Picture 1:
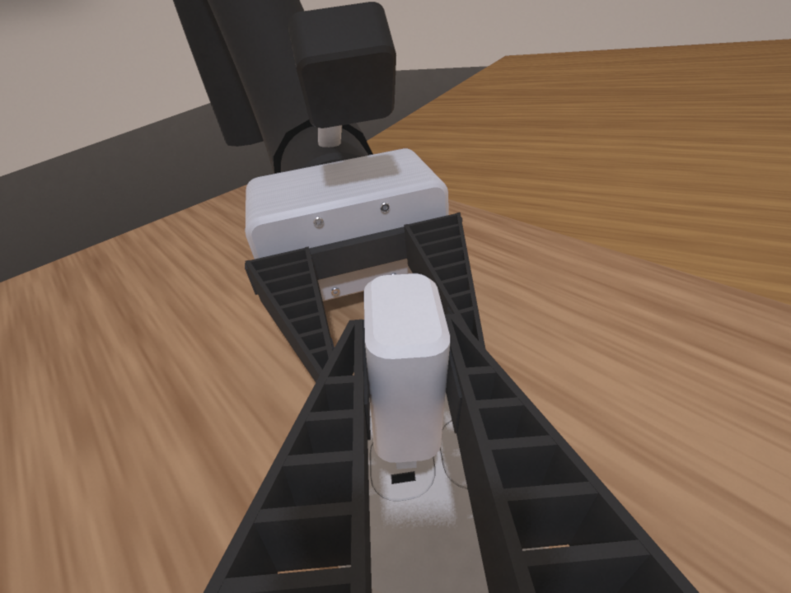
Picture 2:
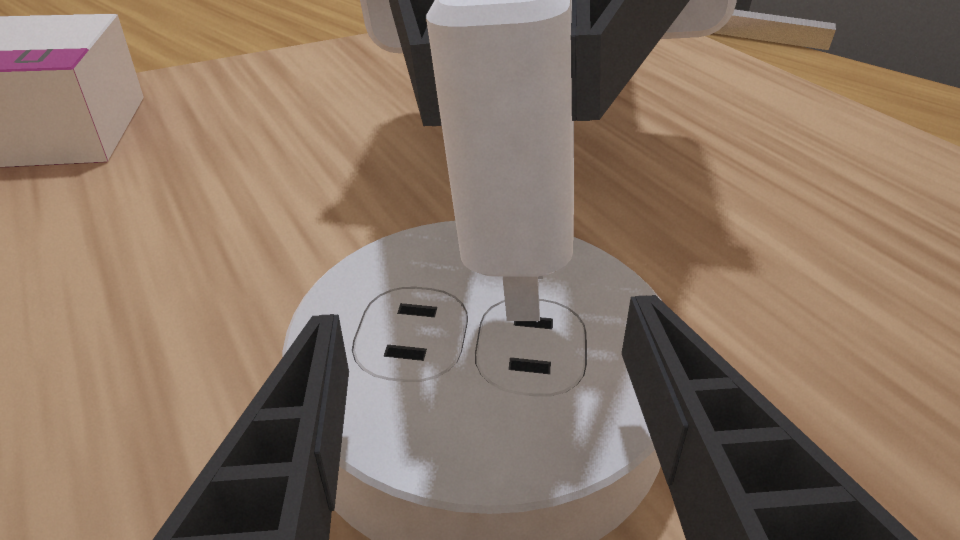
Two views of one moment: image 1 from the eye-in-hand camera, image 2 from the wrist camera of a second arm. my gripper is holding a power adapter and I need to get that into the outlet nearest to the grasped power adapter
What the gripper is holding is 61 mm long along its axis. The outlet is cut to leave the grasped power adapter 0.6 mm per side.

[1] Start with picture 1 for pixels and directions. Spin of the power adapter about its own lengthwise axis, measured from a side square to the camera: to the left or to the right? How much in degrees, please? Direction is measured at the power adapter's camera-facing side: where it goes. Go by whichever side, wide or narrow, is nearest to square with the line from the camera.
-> right, 5.0°
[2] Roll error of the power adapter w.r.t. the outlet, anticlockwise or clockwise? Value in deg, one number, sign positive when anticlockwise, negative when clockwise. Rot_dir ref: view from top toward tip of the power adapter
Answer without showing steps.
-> 0.0
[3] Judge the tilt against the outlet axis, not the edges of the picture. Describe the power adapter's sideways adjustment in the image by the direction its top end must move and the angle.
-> Left, 7.0°
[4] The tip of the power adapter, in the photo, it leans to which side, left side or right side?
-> left
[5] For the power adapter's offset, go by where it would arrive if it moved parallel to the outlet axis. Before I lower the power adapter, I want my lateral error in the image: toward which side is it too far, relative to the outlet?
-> The right.
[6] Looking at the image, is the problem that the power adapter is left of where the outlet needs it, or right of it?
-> It's right of it.
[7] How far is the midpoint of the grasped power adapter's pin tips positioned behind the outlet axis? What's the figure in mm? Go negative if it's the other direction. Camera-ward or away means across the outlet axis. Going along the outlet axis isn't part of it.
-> -2.4
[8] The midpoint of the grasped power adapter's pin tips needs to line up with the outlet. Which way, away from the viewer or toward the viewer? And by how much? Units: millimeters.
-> away, 2.4 mm
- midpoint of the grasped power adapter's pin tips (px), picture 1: (404, 448)
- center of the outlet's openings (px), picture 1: (401, 460)
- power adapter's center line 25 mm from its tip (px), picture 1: (404, 400)
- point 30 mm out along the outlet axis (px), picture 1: (389, 407)
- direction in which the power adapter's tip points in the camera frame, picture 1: [0.01, 0.79, 0.61]
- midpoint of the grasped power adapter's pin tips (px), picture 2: (525, 298)
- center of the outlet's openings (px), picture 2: (531, 343)
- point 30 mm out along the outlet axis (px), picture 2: (544, 223)
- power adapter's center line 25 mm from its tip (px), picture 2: (517, 190)
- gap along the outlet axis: 10.1 mm
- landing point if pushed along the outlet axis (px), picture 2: (522, 334)
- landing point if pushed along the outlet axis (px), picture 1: (408, 465)
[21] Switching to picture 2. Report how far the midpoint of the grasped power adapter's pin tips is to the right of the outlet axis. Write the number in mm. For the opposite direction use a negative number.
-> -2.1
